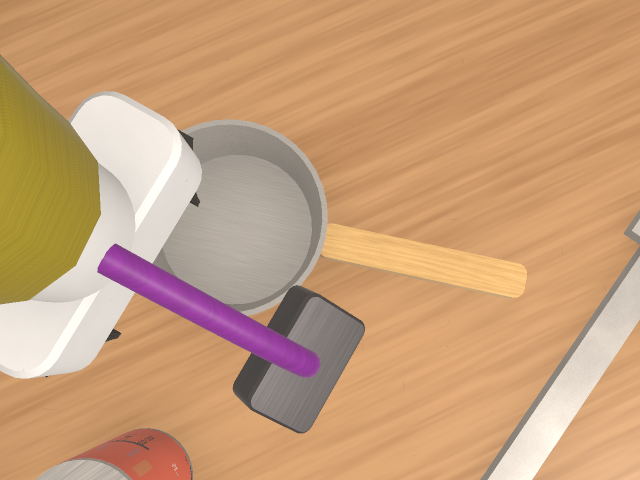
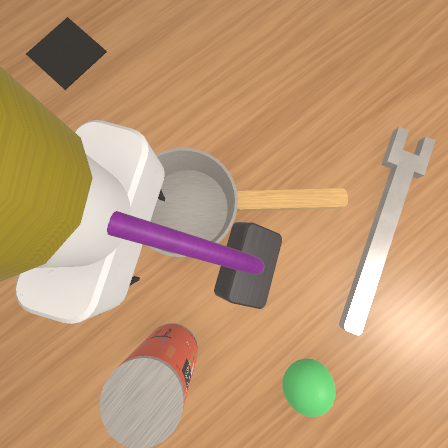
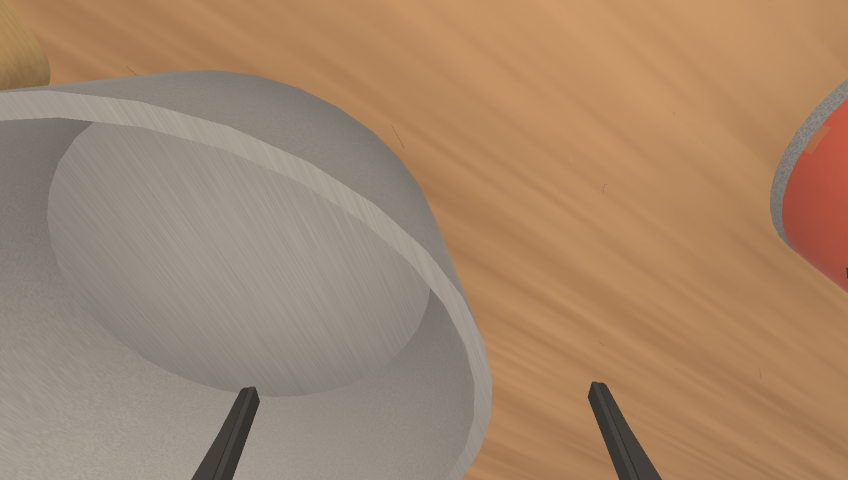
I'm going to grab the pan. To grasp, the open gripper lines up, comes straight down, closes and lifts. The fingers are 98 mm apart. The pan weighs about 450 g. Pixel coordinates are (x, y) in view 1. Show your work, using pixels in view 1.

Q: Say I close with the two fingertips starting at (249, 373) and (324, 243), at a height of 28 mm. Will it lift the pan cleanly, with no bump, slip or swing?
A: Way in: a finger hits the pan at (320, 235).
Answer: No
